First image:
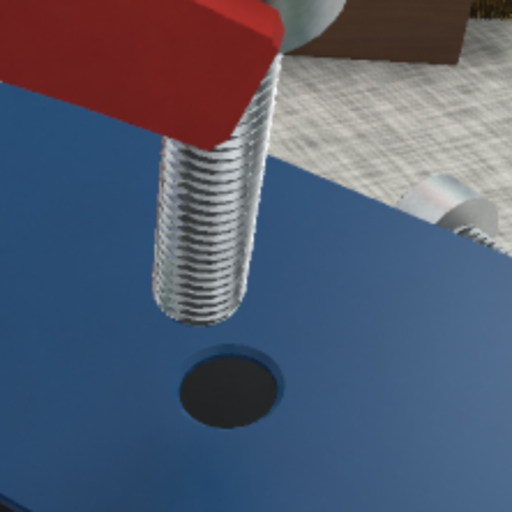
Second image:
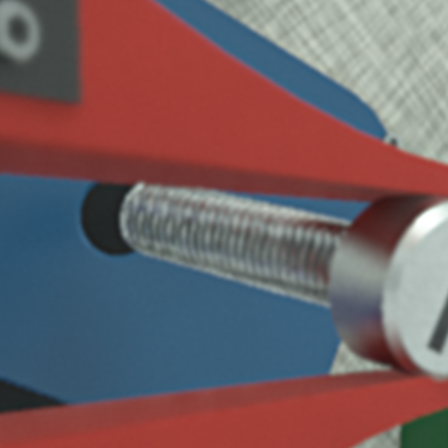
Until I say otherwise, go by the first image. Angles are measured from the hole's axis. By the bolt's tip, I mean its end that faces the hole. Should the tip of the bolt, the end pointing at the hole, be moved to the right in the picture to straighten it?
Yes
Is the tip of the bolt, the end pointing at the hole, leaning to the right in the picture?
No
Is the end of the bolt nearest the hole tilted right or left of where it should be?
left
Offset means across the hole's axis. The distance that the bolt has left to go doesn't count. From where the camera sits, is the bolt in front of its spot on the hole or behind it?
behind
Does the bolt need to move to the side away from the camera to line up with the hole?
No
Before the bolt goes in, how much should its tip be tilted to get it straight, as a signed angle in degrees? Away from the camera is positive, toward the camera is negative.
-10°
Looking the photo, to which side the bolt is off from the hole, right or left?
Left
